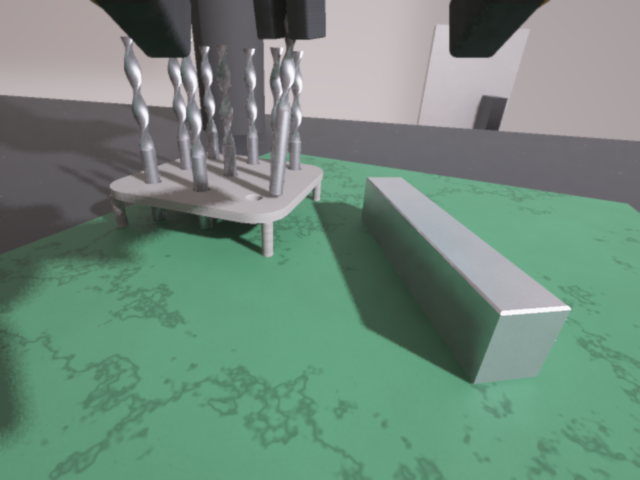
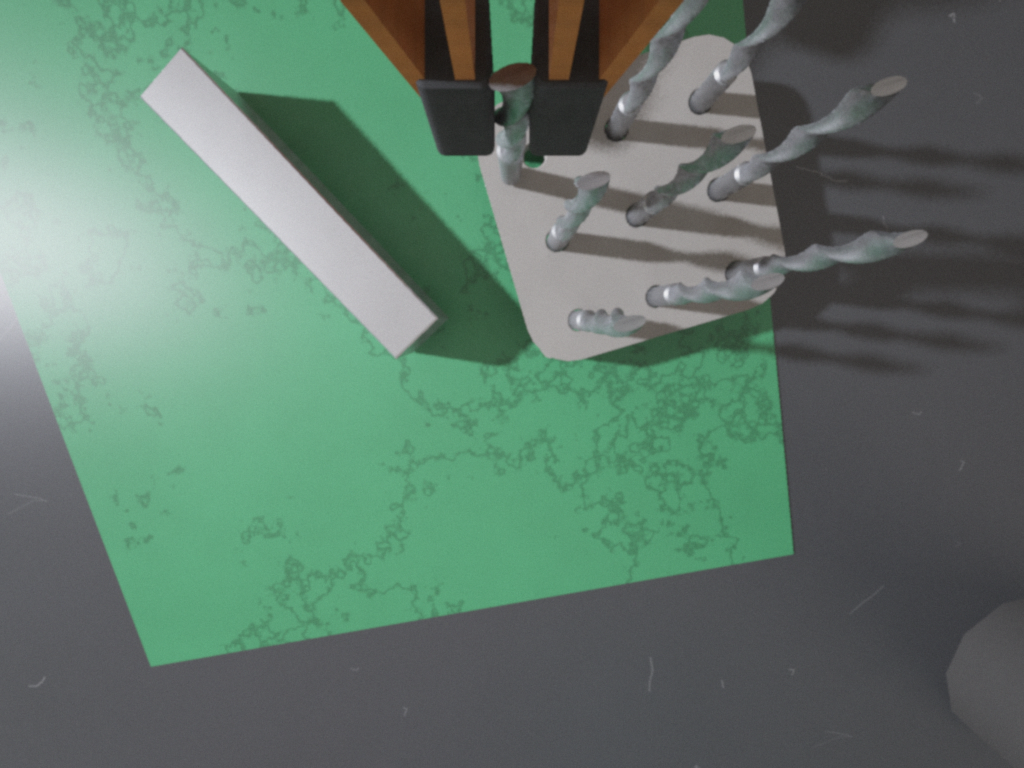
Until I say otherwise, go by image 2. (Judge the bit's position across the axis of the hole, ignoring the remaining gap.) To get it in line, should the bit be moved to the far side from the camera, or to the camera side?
To the far side from the camera, 7 mm.
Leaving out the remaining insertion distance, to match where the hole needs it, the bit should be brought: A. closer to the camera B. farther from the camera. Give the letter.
B
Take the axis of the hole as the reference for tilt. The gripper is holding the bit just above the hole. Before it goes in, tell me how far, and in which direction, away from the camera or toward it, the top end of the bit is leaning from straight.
9 degrees, toward the camera
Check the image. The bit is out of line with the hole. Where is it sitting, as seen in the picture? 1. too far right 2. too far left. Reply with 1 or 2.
2
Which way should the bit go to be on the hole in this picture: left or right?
right
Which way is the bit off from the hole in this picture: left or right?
left
